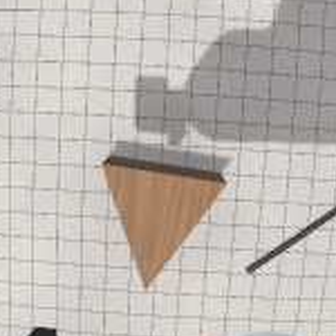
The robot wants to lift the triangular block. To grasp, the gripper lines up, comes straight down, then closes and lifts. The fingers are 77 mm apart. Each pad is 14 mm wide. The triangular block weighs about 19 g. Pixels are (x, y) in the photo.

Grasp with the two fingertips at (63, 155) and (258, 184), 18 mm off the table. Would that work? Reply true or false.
true
